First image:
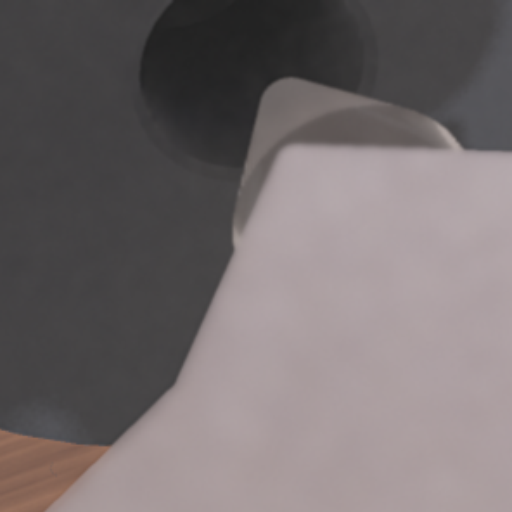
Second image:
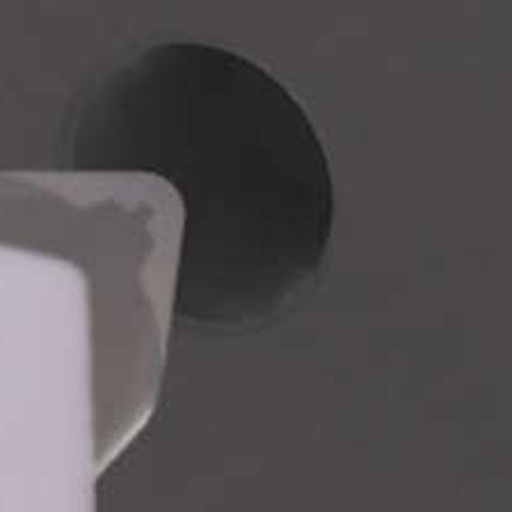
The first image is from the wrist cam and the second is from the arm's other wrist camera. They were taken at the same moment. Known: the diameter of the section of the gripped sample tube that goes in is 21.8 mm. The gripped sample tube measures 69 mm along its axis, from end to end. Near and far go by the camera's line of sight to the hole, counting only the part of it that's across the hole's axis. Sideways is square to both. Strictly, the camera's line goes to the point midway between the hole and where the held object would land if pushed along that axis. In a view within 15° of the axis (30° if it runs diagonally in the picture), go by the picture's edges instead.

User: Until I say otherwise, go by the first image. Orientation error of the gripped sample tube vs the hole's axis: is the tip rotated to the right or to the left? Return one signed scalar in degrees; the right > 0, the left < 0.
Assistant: 1

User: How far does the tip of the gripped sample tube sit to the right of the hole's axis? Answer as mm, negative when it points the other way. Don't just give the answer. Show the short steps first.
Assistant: Tip at [288, 103], hole at [260, 76]
Gap along the axis ≈ 5.1 mm
Pushed straight in, it lands at [270, 76]
Its miss has a component of 8.6 px to the right
Scale that way ≈ 10.11 px/mm
Offset = 8.6 / 10.11 = 0.9 mm
Answer: 0.9

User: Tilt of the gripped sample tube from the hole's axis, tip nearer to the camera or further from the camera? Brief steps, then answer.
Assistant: If it were straight, the gripped sample tube would be seen about 37° from end-on
It's seen about 34° from end-on
Its tail end leans 37 - 34 = 3° nearer to the camera, so its tip points further from the camera
Answer: further

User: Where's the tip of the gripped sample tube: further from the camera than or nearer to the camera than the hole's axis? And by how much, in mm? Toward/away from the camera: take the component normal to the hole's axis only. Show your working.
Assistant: The first image: tip at [288, 103], hole at [260, 76]
The second image: tip at [151, 207], hole at [191, 193]
Let g be the gap along the axis, d the offset away from the first image's camera, and s the offset to the right in the first image
s ≈ 0.9 mm
In the first image it looks 3.4 mm out along the axis: 0.58 g + 0.81 d = 3.4
In the second image it looks 3.0 mm out along the axis: 0.56 g - 0.61 d + 0.56 s = 3.0
Solving: g = 5.1 mm, d = 0.6 mm
Answer: further, 0.6 mm
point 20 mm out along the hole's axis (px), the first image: [336, 192]
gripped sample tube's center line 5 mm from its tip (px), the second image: [120, 234]
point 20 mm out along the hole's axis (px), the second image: [60, 292]
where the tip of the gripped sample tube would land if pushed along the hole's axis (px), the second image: [182, 184]

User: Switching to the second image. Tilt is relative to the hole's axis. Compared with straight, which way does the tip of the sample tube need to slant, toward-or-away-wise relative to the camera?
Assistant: Away from the camera

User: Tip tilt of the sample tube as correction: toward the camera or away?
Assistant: As correction, the tip should be tilted 2° away from the camera.
